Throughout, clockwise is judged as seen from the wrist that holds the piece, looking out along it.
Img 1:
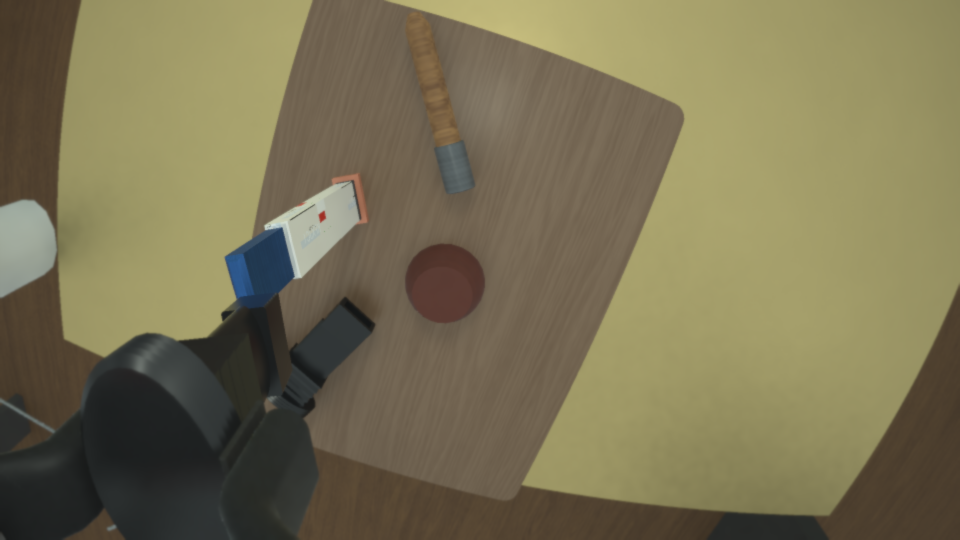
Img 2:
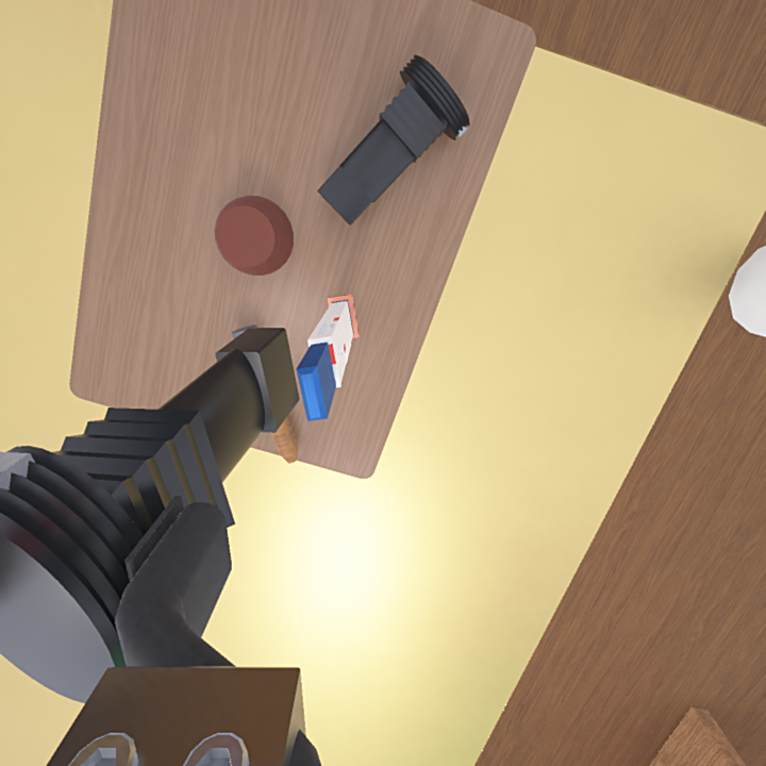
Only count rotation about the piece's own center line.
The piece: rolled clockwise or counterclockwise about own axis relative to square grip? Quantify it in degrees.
Counterclockwise, 5°
